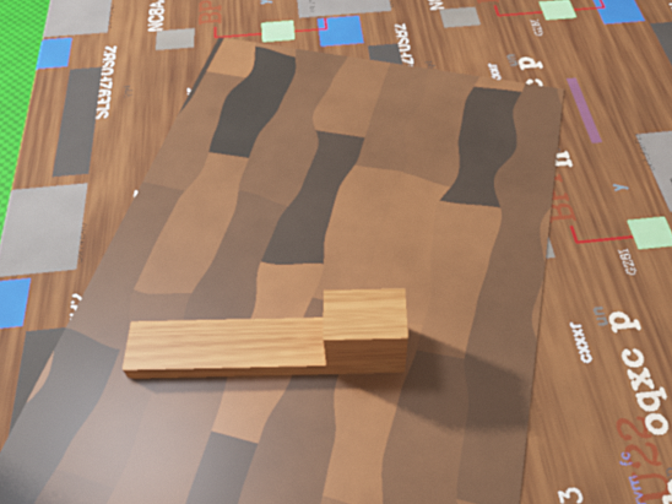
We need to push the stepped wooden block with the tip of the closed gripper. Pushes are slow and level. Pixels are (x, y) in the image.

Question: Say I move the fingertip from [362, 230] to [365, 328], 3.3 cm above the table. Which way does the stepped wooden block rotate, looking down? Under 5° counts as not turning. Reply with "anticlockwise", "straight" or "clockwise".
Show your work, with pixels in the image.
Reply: In the image, it goes mostly down.
The center of mass is at [308, 338]. Projected to the push's height, it's at [305, 320].
The push's line passes right of the center of mass.
Pushing down, right of the center of mass, turns it clockwise.
Answer: clockwise
